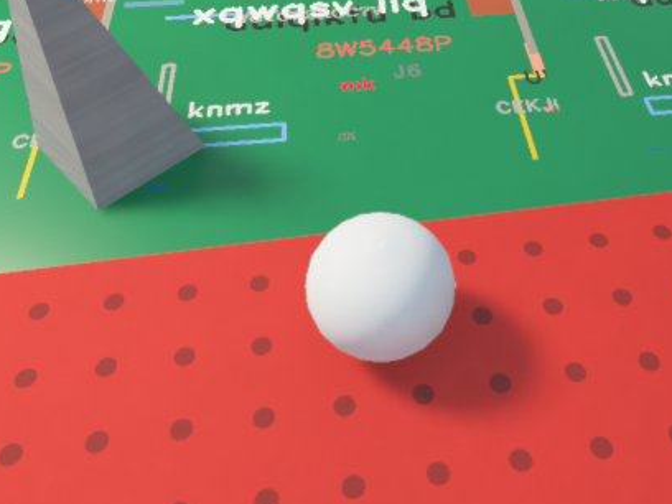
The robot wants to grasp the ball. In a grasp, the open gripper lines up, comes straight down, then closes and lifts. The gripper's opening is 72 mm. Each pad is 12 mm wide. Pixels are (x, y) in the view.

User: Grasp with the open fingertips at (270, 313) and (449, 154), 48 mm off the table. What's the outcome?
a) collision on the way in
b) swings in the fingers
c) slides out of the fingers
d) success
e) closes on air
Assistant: e
